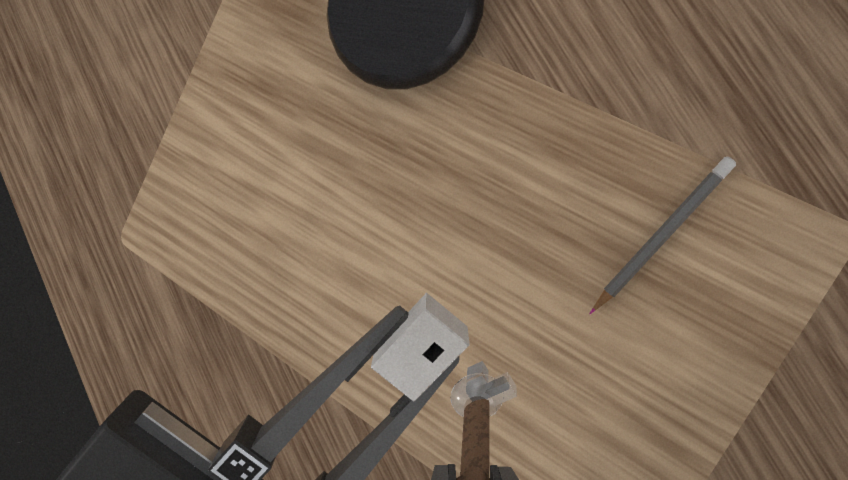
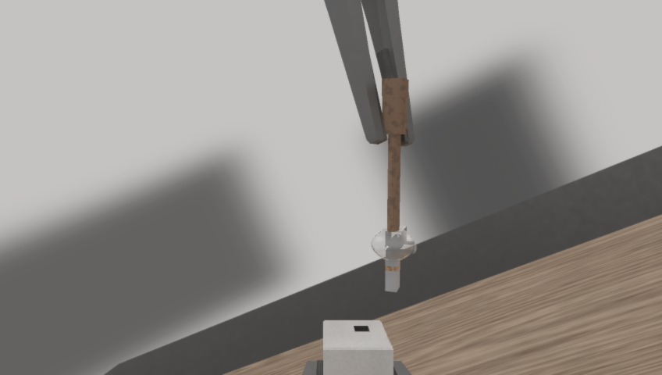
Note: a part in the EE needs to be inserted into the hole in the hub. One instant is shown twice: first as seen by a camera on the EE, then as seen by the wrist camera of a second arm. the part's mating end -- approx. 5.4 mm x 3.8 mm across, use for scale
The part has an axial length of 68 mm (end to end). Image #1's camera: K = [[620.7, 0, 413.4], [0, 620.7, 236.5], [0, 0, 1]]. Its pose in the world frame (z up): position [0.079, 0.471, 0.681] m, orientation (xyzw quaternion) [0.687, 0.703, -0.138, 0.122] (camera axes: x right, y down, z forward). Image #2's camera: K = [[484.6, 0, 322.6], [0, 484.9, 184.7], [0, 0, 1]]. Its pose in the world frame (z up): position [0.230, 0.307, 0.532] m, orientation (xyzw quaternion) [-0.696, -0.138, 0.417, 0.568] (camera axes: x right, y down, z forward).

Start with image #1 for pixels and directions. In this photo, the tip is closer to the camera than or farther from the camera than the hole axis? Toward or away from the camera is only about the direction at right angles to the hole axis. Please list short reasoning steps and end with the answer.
Image #1: tip at (477, 368), hole at (433, 352)
Image #2: tip at (392, 289), hole at (361, 328)
Let g be the gap along the axis, d the offset away from image #1's camera, and s the offset to the right in image #1
s ≈ 14.0 mm
In image #1 it looks 4.8 mm out along the axis: 0.43 g + 0.9 d - 0.07 s = 4.8
In image #2 it looks 12.7 mm out along the axis: 0.96 g - 0.18 d + 0.21 s = 12.7
Solving: g = 10.4 mm, d = 1.4 mm
Final answer: farther

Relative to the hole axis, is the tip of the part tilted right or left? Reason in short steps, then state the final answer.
Tip at (477, 368)
30 mm back along its center line: (476, 428)
If it were straight, that would be at (485, 420)
The difference has a component of 9.5 px left
At about 3.73 px/mm, that's 9.5 / 3.73 = 2.5 mm
Its back end leans asin(2.5 / 30) = 5° that way, so its tip points right
Final answer: right

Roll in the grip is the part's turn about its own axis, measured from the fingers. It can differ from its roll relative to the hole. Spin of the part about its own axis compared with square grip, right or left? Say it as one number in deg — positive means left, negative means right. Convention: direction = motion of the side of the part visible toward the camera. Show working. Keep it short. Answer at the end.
Across its tip, its midline runs from (470, 372) to (485, 365)
Square in the fingers, that would run from (469, 368) to (486, 369)
So it's rolled about 31° left
Final answer: +31

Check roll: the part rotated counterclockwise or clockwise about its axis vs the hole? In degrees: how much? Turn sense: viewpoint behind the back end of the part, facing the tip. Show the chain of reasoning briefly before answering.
Across its tip, its midline runs from (470, 372) to (485, 365)
Matched to the hole, that would run from (472, 374) to (483, 363)
So it's rolled about 18° clockwise
Final answer: clockwise, 18 degrees

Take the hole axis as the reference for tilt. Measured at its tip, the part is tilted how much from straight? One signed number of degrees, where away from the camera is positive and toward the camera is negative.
-5°

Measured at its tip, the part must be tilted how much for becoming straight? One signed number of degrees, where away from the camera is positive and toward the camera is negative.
+5°
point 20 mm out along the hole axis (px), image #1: (433, 381)
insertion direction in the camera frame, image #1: [0.04, -0.26, 0.97]
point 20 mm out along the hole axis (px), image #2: (361, 264)
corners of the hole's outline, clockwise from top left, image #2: (353, 325), (368, 325), (369, 331), (354, 331)
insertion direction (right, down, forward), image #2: [0.00, 1.00, -0.01]
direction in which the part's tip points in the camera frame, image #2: [0.00, 0.99, 0.11]
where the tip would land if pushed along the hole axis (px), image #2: (392, 320)
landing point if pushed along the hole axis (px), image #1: (475, 354)

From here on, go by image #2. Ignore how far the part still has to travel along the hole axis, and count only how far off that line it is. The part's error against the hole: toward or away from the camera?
Away

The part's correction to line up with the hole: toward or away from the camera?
Toward

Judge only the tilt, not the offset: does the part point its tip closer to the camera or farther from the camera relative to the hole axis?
farther
